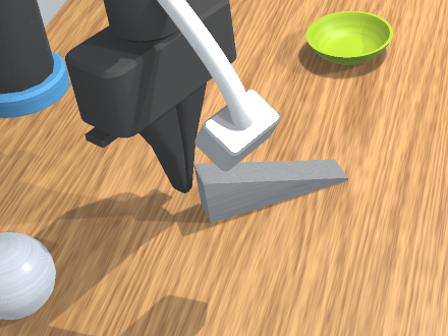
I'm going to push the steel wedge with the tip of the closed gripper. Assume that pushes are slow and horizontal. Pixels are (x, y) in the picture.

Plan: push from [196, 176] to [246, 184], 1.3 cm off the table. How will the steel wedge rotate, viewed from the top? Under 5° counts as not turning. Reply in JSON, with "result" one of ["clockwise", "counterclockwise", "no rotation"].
{"result": "counterclockwise"}
